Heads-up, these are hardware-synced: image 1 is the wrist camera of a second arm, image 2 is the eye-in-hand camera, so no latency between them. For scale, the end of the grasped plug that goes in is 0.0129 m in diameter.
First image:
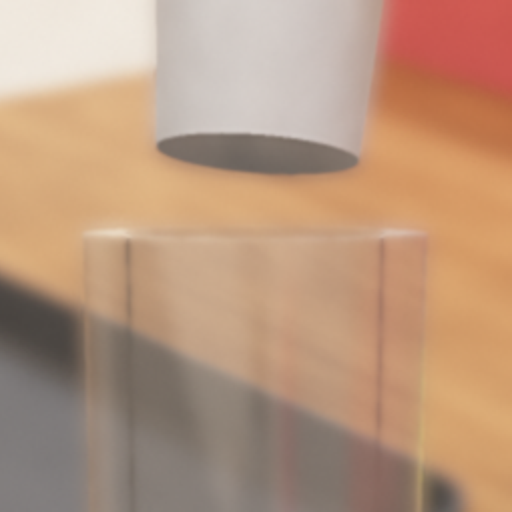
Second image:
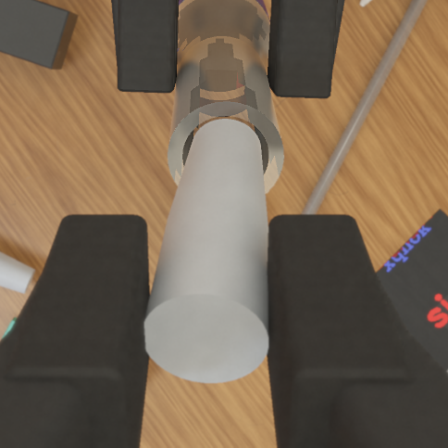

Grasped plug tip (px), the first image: (257, 156)
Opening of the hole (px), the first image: (254, 231)
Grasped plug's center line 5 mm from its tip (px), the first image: (265, 52)
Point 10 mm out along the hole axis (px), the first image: (254, 25)
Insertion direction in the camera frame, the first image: [0.00, 0.97, 0.25]
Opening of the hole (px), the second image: (225, 156)
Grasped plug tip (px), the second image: (226, 148)
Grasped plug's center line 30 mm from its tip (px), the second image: (210, 292)
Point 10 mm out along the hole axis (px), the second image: (227, 184)
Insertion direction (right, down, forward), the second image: [0.02, -0.40, 0.92]
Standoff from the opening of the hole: 3.7 mm
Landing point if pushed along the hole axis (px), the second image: (225, 139)
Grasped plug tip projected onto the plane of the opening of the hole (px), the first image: (257, 234)

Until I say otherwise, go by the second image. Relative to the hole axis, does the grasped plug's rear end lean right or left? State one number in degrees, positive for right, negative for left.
-5

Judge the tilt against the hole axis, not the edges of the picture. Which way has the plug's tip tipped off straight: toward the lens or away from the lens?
Toward the lens, by 11°.

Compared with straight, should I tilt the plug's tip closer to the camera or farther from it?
Farther from the camera.

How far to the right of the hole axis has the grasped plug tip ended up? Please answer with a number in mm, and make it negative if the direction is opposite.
0.2

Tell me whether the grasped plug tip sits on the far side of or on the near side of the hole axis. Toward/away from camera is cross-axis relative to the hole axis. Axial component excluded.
Near side

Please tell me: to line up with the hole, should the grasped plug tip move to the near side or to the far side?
Far side
